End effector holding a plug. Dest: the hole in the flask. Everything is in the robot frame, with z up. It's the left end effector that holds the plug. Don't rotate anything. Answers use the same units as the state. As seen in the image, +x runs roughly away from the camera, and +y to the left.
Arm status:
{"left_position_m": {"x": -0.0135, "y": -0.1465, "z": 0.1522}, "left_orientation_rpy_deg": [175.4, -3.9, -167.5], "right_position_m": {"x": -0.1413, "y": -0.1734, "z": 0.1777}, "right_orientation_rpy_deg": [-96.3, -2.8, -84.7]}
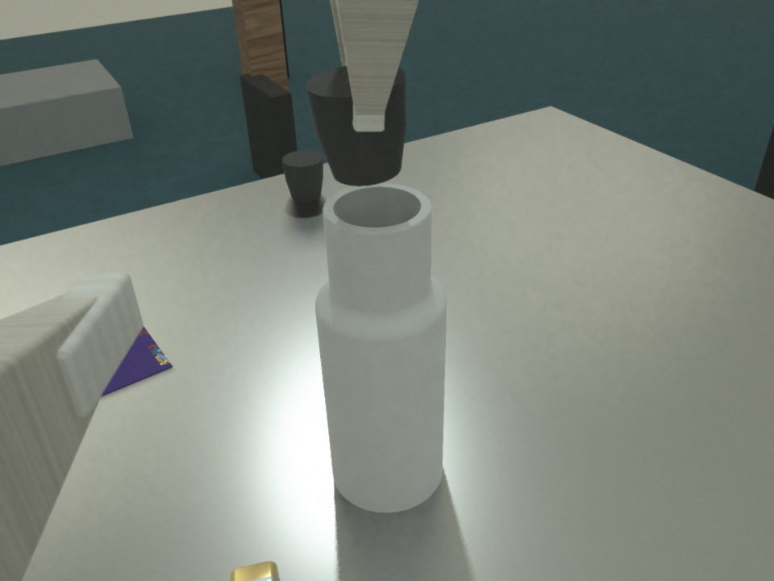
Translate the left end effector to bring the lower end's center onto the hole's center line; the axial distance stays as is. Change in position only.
{"x": -0.0010, "y": -0.0028, "z": 0.0000}
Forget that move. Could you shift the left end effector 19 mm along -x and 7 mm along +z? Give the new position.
{"x": -0.0325, "y": -0.1465, "z": 0.1592}
